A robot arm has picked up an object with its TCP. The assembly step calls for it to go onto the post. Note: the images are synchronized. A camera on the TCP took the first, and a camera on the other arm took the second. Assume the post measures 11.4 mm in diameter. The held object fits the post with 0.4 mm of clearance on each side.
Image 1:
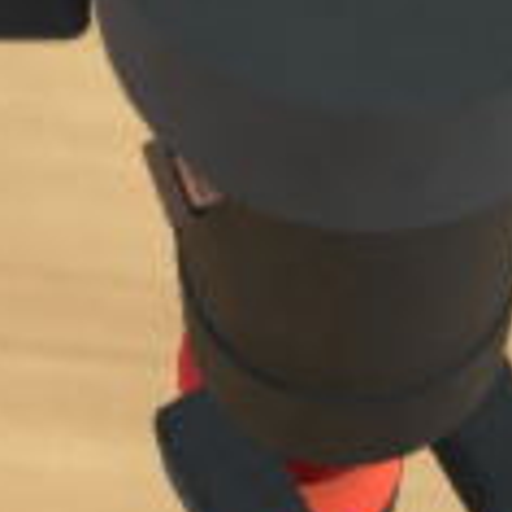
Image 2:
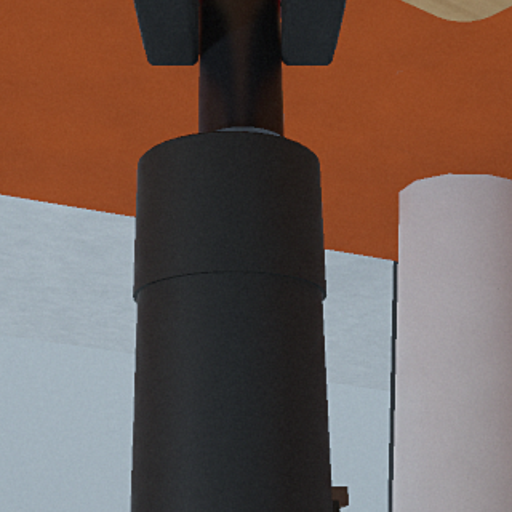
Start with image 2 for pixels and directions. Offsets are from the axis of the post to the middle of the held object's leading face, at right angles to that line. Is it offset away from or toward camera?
Toward
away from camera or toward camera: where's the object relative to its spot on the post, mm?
toward camera, 4 mm
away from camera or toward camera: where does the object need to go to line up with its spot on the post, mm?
away from camera, 4 mm
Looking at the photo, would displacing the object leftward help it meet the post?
No
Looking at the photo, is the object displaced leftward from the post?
Yes
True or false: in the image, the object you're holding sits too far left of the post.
True
